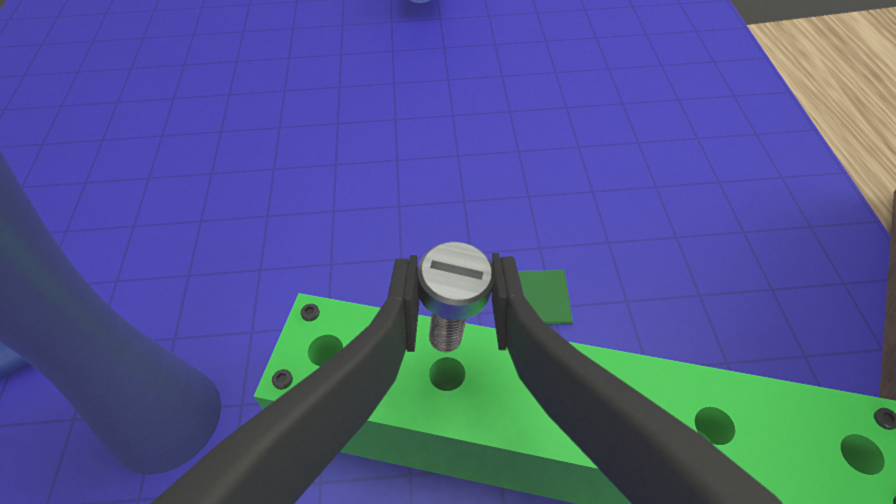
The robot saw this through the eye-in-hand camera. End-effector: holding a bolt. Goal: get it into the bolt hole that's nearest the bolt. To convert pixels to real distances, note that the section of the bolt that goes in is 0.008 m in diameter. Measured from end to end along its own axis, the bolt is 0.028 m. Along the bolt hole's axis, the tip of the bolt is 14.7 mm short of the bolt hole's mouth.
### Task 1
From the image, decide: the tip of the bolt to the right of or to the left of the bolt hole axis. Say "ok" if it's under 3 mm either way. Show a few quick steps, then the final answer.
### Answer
Tip at (445, 338), bolt hole at (447, 373)
Gap along the axis ≈ 14.7 mm
Pushed straight in, it lands at (446, 365)
Its miss has a component of 0.1 px left
Scale that way ≈ 3.96 px/mm
Offset = 0.1 / 3.96 = 0.0 mm
Final answer: ok
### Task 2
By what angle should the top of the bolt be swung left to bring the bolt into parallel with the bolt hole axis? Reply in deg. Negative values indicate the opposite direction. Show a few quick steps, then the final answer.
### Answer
Tip at (445, 338)
20 mm back along its center line: (453, 291)
If it were straight, that would be at (442, 291)
The difference has a component of 10.3 px right
At about 4.84 px/mm, that's 10.3 / 4.84 = 2.1 mm
Its top leans asin(2.1 / 20) = 6° that way, so its tip points left
Final answer: 6
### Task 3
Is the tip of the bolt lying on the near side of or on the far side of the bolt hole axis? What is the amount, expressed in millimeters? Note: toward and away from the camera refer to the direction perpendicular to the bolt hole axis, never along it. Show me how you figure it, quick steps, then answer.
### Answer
Tip at (445, 338), bolt hole at (447, 373)
Gap along the axis ≈ 14.7 mm
Pushed straight in, it lands at (446, 365)
Its miss has a component of 8.2 px to the far side
Scale that way ≈ 3.66 px/mm
Offset = 8.2 / 3.66 = 2.2 mm
Final answer: far side, 2.2 mm
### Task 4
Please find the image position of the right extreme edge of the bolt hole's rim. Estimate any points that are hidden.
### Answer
(465, 372)
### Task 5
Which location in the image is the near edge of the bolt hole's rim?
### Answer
(448, 391)
